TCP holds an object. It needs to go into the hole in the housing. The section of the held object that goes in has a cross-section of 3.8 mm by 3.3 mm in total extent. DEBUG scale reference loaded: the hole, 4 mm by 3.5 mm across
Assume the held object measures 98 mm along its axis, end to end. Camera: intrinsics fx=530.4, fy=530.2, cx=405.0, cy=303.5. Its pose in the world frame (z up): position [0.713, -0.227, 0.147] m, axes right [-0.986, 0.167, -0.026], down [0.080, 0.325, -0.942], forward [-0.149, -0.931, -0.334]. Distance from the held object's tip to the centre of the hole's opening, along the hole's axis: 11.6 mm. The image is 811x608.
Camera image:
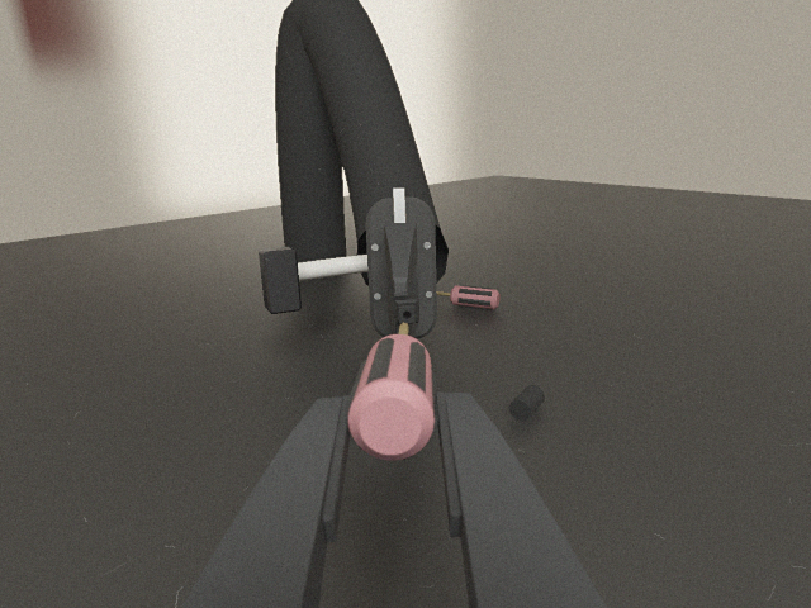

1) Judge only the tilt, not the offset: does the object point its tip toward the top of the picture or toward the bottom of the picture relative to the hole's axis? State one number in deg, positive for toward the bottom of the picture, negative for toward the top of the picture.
0.2
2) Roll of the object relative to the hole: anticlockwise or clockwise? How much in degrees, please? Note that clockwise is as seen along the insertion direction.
Unclear from this view: somewhere between 6.0° anticlockwise and 41.0° anticlockwise. I'd look again from closer, or from another side.
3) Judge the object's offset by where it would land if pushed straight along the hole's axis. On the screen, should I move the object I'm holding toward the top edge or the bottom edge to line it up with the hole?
top
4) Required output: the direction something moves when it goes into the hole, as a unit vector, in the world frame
[-0.16, -0.98, -0.14]
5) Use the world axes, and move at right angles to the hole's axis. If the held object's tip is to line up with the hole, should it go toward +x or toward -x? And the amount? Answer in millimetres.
-x, 1.2 mm
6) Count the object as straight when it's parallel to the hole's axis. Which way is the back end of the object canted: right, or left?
It's canted left.
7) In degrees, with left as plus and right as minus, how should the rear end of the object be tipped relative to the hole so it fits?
-2.1°
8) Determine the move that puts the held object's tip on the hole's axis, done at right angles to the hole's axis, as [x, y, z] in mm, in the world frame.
[-1.2, -0.1, 2.3]
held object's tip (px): [404, 326]
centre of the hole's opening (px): [406, 315]
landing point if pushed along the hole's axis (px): [404, 320]
